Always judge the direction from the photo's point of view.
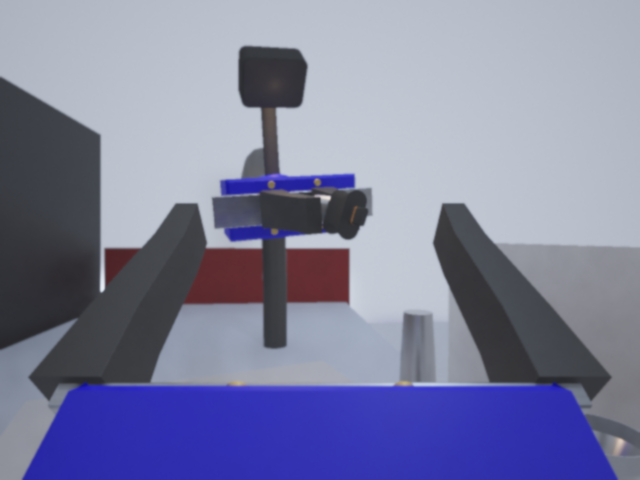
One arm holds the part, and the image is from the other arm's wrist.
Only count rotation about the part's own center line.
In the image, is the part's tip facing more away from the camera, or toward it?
Toward

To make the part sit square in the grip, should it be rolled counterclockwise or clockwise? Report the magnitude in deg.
Counterclockwise, 20 deg
